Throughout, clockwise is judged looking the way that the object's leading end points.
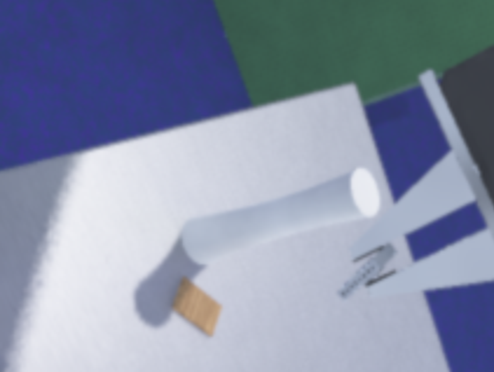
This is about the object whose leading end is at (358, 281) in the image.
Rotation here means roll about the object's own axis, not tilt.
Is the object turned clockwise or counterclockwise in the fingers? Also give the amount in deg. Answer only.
14 deg clockwise
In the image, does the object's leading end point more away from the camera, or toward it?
toward
